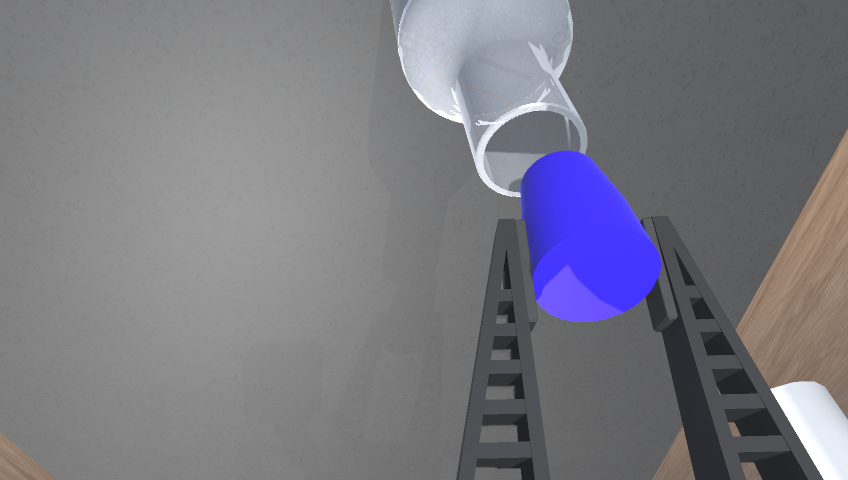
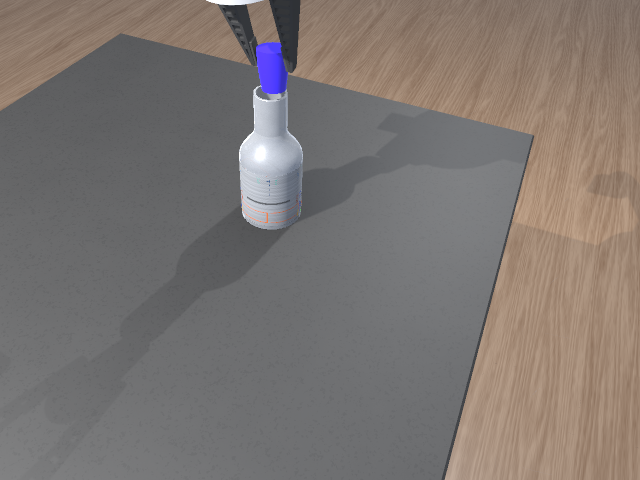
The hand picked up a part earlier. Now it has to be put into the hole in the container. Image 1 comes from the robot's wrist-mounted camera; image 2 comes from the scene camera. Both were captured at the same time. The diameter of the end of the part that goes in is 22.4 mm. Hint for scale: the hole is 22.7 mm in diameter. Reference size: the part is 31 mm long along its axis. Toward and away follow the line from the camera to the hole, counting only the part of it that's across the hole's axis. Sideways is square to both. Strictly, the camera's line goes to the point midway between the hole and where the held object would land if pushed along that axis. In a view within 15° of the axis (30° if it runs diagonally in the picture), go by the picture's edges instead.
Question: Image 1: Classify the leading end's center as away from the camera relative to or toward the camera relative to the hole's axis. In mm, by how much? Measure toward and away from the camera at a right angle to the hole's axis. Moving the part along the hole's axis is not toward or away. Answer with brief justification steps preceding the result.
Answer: Image 1: leading end at [559, 185], hole at [531, 153]
Image 2: leading end at [274, 89], hole at [270, 92]
Let g be the gap along the axis, d the offset away from image 1's camera, and s the offset to the right in image 1
s ≈ 2.9 mm
In image 1 it looks 9.2 mm out along the axis: 0.63 g + 0.78 d - 0.01 s = 9.2
In image 2 it looks 2.3 mm out along the axis: 0.87 g - 0.5 d - 0.02 s = 2.3
Solving: g = 6.5 mm, d = 6.6 mm
=> 6.6 mm away
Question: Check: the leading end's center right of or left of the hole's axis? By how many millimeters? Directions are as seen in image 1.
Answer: 2.9 mm right
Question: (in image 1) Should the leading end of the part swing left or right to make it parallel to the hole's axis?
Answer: left
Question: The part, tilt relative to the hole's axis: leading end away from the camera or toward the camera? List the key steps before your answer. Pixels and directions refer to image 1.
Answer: If it were straight, the part would be seen about 43° from end-on
It's seen about 36° from end-on
Its rear end leans 43 - 36 = 7° toward the camera, so its leading end points away from the camera
=> away
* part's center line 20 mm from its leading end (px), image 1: [581, 240]
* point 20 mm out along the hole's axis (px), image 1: [555, 210]
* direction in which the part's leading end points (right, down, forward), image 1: [-0.02, -0.63, 0.78]
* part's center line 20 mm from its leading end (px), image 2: [273, 63]
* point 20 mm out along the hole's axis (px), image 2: [270, 68]
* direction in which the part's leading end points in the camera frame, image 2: [-0.01, 0.80, 0.60]
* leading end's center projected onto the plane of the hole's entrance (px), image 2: [274, 96]
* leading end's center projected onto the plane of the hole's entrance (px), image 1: [552, 168]
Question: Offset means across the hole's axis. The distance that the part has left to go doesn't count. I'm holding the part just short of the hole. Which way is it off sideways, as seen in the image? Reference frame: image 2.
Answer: Right.
